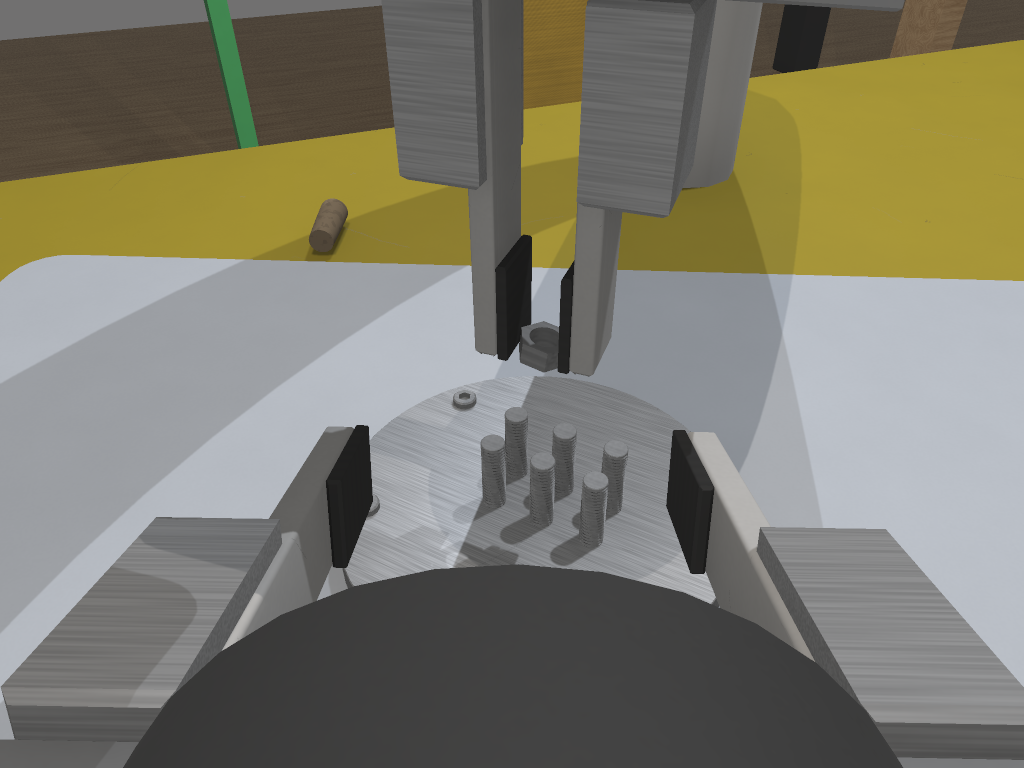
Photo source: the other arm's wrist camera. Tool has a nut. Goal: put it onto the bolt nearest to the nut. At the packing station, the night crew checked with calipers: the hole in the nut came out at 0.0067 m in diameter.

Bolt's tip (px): [542, 460]
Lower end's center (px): [542, 356]
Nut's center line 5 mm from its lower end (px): [545, 337]
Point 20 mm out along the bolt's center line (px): [544, 392]
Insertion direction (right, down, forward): [0.01, 0.79, 0.62]
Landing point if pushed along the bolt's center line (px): [540, 459]
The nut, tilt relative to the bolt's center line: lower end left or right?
Left
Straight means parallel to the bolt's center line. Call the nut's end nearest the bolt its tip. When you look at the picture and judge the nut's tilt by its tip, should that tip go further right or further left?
The tip should go further right.
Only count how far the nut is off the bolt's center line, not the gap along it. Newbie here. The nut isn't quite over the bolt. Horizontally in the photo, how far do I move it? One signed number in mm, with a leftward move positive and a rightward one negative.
-0.6 mm
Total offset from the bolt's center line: 0.8 mm
